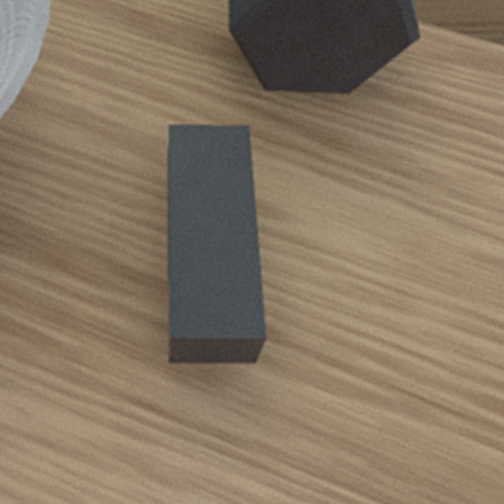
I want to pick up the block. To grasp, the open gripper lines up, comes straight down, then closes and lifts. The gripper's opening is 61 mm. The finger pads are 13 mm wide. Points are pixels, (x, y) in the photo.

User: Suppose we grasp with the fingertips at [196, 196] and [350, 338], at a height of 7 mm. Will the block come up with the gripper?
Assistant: No.
